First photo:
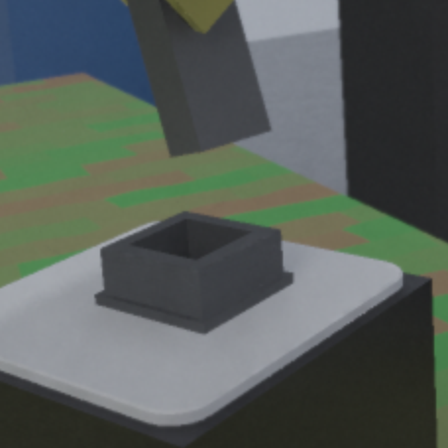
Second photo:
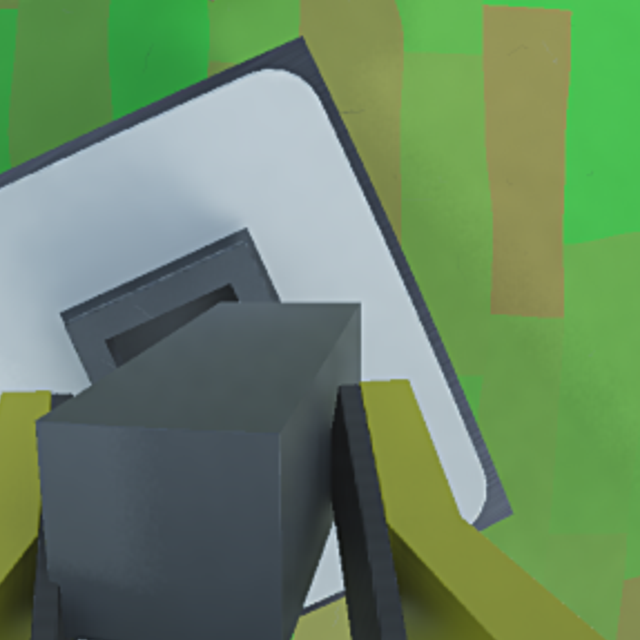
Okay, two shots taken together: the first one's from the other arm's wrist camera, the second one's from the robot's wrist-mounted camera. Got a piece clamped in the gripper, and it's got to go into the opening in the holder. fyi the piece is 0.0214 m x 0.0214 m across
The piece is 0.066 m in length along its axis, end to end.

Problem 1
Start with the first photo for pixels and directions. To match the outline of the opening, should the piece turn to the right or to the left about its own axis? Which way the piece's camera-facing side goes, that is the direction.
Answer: Right
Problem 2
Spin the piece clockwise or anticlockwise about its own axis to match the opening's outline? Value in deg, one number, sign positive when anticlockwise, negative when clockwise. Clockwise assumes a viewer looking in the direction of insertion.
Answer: 23.2
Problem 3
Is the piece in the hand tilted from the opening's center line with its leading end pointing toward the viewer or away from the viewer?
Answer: Toward
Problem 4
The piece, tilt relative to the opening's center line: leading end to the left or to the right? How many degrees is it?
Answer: Right, 11.1°
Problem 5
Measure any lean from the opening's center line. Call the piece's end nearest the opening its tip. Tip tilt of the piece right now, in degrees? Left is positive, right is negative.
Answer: -11.1°
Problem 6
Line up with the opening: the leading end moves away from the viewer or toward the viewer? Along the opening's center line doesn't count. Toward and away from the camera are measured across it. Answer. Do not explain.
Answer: Away
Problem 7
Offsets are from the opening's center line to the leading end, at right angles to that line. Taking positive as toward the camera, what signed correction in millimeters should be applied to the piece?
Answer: -10.9 mm
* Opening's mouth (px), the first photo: (190, 238)
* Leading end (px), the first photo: (220, 144)
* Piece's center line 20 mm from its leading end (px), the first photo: (200, 72)
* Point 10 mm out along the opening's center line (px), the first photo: (188, 204)
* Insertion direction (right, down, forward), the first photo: [0.07, 0.97, 0.23]
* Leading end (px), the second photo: (291, 371)
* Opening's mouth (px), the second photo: (196, 374)
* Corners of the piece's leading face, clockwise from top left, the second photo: (220, 302), (360, 302), (361, 440), (224, 436)
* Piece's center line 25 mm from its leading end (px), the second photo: (257, 417)
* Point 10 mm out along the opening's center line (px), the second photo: (196, 383)
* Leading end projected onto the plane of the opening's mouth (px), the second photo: (273, 348)
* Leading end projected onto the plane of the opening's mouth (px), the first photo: (228, 248)
